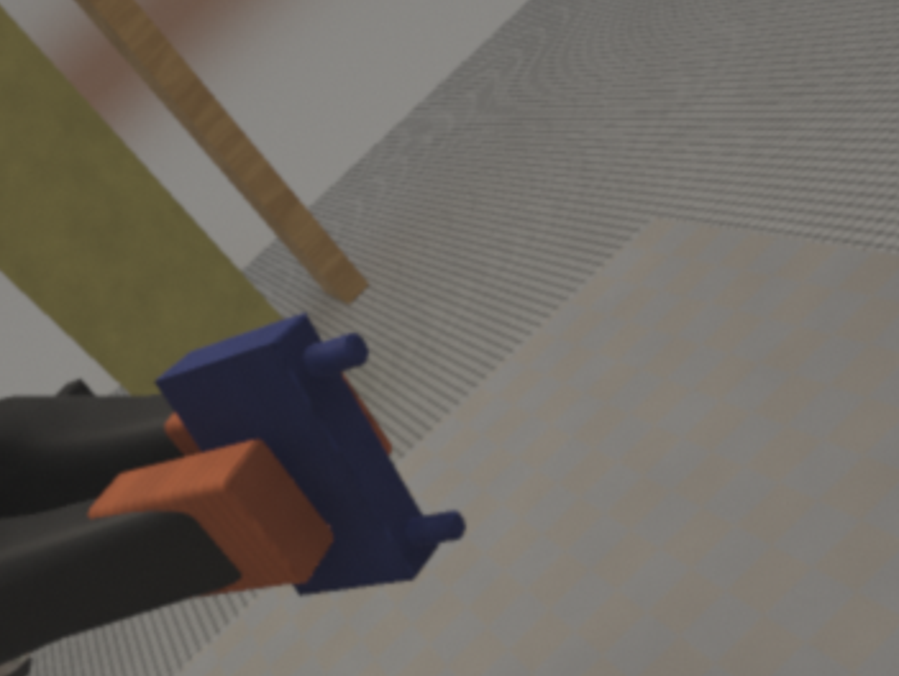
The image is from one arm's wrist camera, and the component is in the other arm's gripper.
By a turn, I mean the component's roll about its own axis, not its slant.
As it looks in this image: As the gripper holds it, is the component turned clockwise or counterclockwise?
clockwise
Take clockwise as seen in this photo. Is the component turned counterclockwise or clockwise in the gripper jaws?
clockwise
